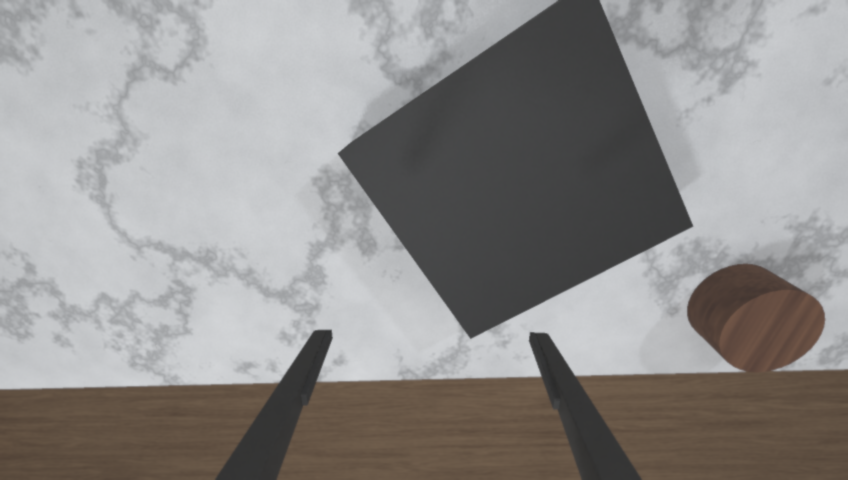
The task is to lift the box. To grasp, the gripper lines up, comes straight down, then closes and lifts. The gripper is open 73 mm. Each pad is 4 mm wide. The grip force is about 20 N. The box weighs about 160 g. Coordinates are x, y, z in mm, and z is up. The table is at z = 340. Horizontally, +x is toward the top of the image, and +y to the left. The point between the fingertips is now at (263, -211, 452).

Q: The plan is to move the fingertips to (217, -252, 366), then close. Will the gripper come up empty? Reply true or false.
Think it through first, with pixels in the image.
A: Open fingertips: (437, 311) and (556, 313)
Their height above the table: 26 mm
Way in: clear.
The fingers overlap it by 9 mm from their tips.
They meet a corner or a slope.
That's too steep for friction to hold.
Answer: true
